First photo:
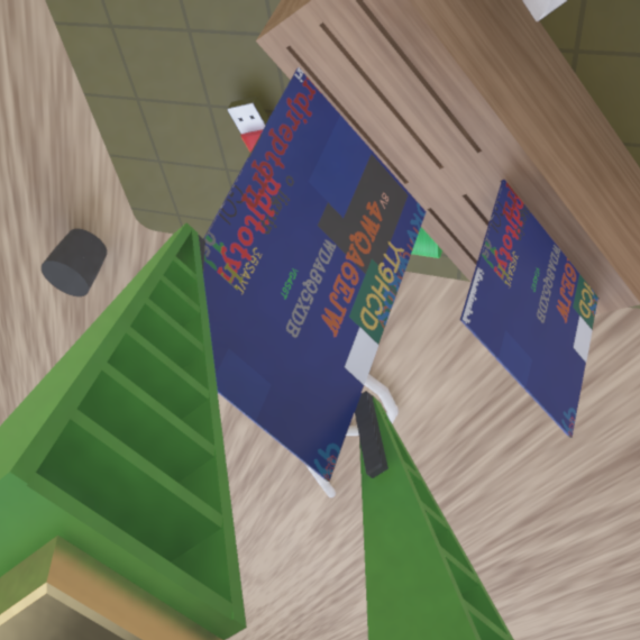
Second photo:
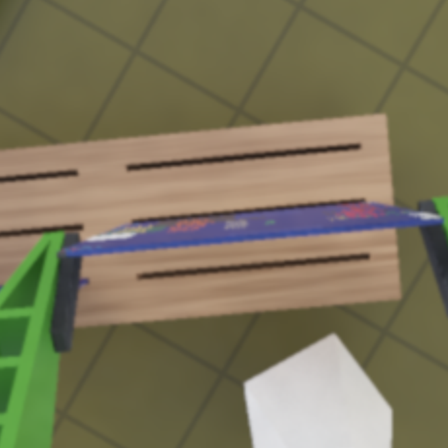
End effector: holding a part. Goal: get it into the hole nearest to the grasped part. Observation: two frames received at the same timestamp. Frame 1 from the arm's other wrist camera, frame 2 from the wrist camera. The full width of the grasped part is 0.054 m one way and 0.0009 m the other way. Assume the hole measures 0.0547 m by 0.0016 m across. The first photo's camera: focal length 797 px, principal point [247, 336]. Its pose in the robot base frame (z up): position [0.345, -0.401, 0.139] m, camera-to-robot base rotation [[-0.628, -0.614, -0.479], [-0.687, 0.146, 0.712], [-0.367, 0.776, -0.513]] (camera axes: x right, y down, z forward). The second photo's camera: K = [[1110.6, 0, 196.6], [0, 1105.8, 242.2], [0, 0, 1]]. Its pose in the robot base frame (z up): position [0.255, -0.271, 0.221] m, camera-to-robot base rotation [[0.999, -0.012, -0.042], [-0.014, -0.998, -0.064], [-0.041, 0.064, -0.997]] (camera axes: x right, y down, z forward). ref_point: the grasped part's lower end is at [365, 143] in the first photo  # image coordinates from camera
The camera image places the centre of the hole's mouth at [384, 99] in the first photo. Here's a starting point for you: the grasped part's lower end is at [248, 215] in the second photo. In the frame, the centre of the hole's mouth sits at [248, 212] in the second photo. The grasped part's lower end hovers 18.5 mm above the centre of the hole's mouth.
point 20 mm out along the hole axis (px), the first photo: [363, 147]
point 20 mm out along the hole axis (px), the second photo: [248, 215]
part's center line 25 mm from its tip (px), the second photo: [248, 220]
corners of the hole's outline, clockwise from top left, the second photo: [134, 218], [362, 198], [362, 204], [135, 225]
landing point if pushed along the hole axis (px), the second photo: [248, 212]
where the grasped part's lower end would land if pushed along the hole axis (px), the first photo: [384, 99]

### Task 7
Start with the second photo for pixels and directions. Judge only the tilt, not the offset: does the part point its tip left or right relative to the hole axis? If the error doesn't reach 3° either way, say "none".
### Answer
none

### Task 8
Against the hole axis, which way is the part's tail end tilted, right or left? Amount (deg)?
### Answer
0°

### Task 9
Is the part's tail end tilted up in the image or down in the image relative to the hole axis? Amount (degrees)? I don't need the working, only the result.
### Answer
0°

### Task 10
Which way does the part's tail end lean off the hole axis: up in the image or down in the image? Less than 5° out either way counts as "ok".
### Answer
ok
